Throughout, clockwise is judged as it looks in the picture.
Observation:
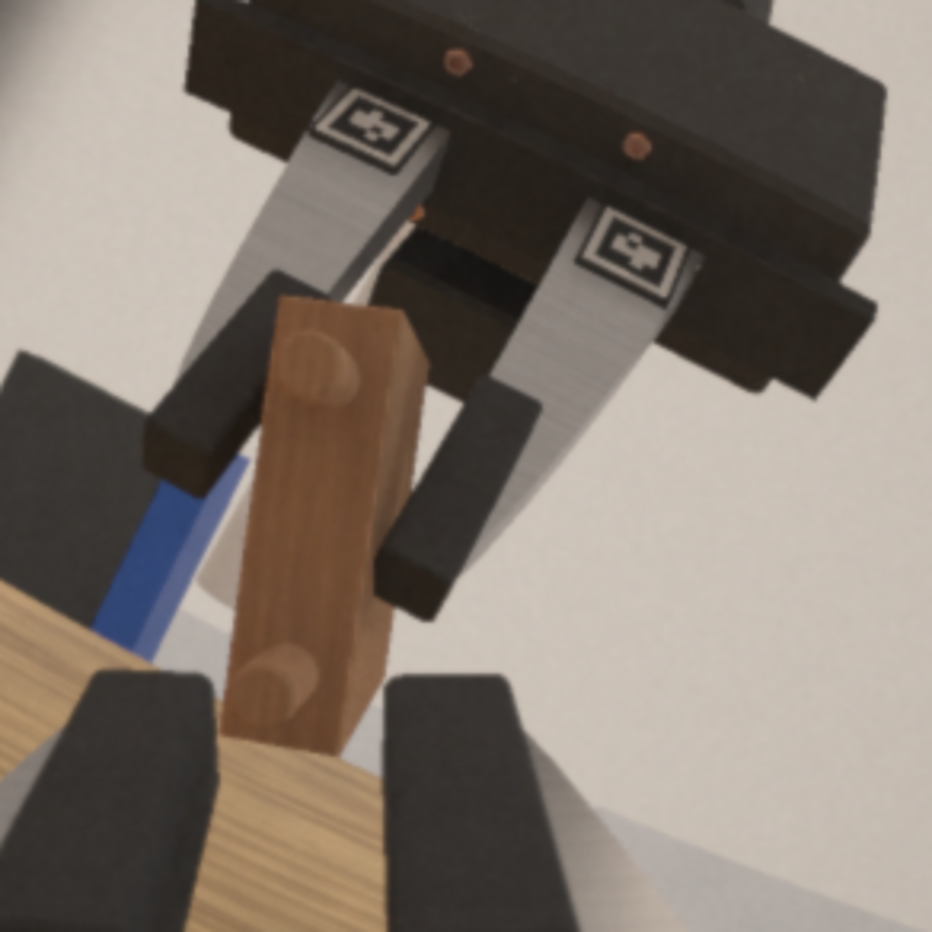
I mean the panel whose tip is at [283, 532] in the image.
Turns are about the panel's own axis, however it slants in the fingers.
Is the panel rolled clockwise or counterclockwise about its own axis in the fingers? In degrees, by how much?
Counterclockwise, 20°

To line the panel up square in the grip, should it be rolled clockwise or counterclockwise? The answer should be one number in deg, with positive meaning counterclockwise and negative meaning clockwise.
-20
